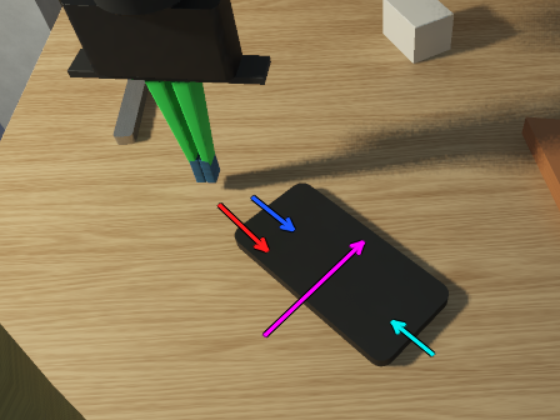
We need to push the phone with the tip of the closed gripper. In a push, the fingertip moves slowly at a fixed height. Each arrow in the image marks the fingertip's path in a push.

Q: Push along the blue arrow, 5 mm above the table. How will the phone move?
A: It slides along with almost no turn.

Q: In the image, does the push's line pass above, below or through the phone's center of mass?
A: Through it

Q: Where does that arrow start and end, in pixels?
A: From [253, 197] to [292, 229]
